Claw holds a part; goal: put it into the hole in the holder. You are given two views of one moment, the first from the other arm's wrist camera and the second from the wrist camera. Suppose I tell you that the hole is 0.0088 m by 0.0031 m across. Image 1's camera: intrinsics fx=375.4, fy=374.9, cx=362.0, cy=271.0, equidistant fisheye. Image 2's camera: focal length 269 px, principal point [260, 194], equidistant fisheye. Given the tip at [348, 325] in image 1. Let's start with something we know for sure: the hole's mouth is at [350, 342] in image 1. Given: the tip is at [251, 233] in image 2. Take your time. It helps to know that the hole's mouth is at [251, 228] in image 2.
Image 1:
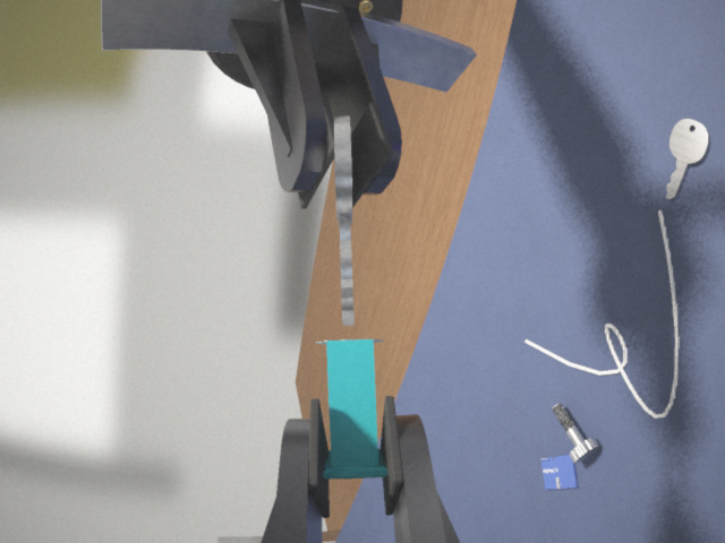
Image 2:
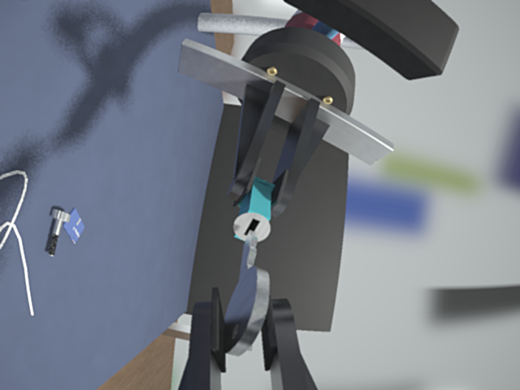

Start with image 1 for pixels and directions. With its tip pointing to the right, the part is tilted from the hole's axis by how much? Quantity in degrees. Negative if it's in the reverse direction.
0

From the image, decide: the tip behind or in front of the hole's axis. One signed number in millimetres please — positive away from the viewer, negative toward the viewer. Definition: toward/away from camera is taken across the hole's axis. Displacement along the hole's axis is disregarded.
0.0

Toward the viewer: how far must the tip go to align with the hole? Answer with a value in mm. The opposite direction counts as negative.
0.0

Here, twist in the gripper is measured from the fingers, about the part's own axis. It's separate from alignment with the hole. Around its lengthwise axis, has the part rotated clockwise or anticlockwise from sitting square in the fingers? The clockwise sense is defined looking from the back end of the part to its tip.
clockwise

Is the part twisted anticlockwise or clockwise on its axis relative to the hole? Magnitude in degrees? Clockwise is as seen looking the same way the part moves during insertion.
0°
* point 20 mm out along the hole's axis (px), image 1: [346, 248]
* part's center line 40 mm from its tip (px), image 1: [343, 154]
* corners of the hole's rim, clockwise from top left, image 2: [253, 218], [260, 221], [250, 237], [243, 234]
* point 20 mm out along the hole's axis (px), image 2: [247, 264]
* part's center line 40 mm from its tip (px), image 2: [242, 325]
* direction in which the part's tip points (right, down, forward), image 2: [0.04, -0.49, 0.87]
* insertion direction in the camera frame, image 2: [0.04, -0.49, 0.87]
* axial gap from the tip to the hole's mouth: 3.4 mm
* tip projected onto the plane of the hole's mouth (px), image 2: [252, 228]
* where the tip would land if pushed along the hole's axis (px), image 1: [349, 342]
